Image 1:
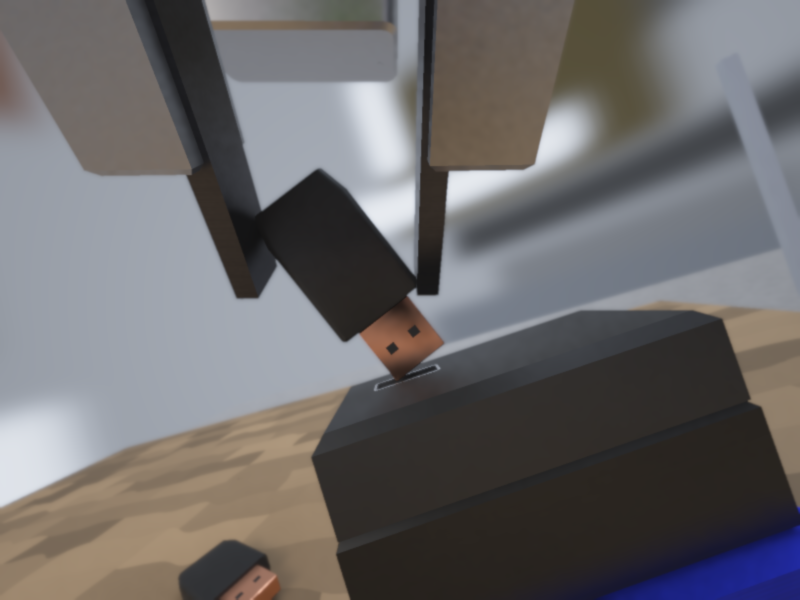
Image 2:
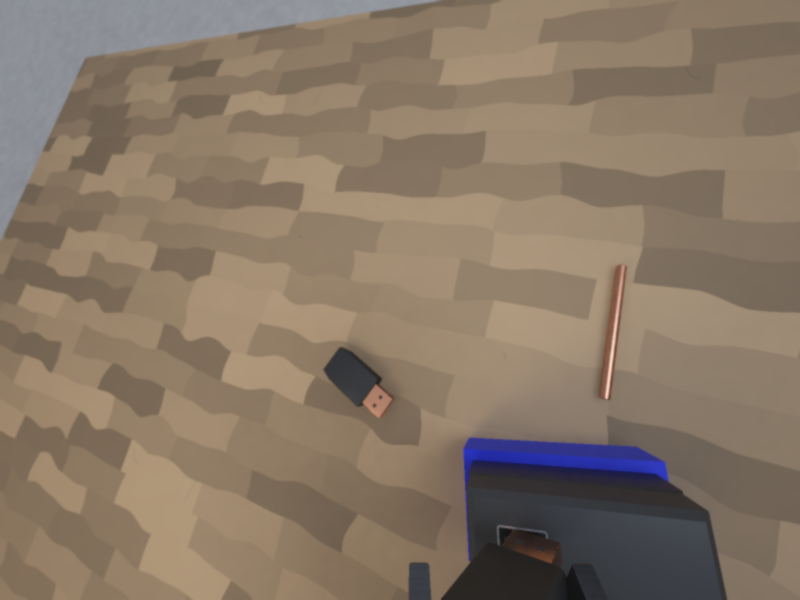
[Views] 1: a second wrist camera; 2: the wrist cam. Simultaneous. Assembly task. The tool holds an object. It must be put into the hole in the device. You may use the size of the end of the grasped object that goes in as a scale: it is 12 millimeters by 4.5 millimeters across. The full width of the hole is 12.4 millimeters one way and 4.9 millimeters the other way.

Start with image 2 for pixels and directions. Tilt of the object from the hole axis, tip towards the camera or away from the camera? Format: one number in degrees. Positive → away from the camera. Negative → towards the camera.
-1
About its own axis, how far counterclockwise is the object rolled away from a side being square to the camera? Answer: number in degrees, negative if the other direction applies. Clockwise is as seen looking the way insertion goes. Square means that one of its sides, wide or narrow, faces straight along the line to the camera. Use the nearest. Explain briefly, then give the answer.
Across its tip, its midline runs from (514,536) to (561,552)
Square to the camera, that would run from (516,525) to (559,564)
So it's rolled about 30° counterclockwise
So: 30
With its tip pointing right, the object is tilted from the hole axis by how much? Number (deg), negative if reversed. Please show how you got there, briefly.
Tip at (536,544)
20 mm back along its center line: (512,589)
If it were straight, that would be at (547,593)
The difference has a component of 34.8 px left
At about 5.0 px/mm, that's 34.8 / 5.0 = 7.0 mm
Its tail end leans asin(7.0 / 20) = 20° that way, so its tip points right
So: 20
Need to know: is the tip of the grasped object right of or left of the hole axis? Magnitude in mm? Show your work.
Tip at (536,544), hole at (522,540)
Gap along the axis ≈ 2.2 mm
Pushed straight in, it lands at (536,540)
Its miss has a component of 13.8 px right
Scale that way ≈ 3.84 px/mm
Offset = 13.8 / 3.84 = 3.6 mm
So: 3.6 mm right
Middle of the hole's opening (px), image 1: (406,377)
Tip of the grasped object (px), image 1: (420,360)
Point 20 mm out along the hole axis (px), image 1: (375,281)
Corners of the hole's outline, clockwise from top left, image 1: (377,384), (434,365), (438,369), (376,390)
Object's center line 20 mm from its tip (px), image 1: (357,281)
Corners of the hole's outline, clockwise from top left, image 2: (498,526), (545,533), (547,553), (499,546)
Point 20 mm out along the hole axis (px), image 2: (528,586)
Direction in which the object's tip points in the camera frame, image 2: [0.61, 0.13, 0.78]
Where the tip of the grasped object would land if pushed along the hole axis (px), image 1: (423,371)
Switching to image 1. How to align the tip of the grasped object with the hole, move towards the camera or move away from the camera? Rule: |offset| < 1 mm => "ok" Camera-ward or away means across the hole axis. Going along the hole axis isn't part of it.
ok
